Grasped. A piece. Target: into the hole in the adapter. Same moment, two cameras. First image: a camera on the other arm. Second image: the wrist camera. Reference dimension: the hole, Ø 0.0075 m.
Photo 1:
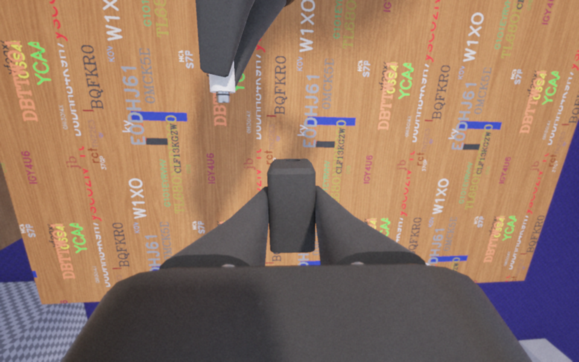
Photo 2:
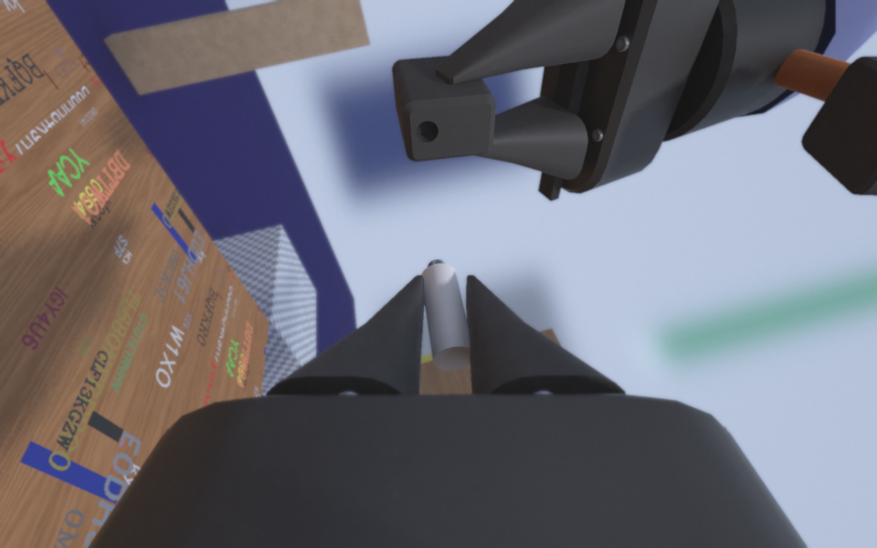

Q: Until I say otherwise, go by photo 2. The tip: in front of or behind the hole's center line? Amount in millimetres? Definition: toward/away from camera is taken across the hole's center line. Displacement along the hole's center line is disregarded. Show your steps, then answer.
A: Photo 2: tip at [436, 265], hole at [427, 132]
Photo 1: tip at [223, 103], hole at [293, 160]
Let g be the gap along the axis, d the offset away from photo 2's camera, and s the offset to the right in photo 2
s ≈ -8.5 mm
In photo 2 it looks 41.7 mm out along the axis: 0.47 g + 0.88 d + 0.06 s = 41.7
In photo 1 it looks 28.5 mm out along the axis: 0.99 g - 0.03 d - 0.16 s = 28.5
Solving: g = 28.4 mm, d = 32.8 mm
=> 32.8 mm behind

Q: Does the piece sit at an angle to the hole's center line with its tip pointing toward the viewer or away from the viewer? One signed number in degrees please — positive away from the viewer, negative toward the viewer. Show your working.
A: If it were straight, the piece would be seen about 45° from end-on
It's seen about 45° from end-on
Its rear end leans 45 - 45 = 0°
=> 0

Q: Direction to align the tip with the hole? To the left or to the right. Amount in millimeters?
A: 8.5 mm right

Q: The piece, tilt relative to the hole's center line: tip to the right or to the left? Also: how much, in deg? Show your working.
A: Tip at [436, 265]
30 mm back along its center line: [449, 336]
If it were straight, that would be at [453, 336]
The difference has a component of 3.3 px to the left
At about 3.43 px/mm, that's 3.3 / 3.43 = 1.0 mm
Its rear end leans asin(1.0 / 30) = 2° that way, so its tip points to the right
=> 2° right
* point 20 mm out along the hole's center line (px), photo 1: [292, 119]
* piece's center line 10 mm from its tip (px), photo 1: [222, 81]
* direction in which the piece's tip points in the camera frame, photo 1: [0.00, 0.98, 0.22]
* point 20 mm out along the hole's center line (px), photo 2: [437, 163]
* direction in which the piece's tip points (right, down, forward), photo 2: [-0.14, -0.71, 0.69]
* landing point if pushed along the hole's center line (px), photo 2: [424, 214]
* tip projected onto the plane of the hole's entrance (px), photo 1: [227, 160]
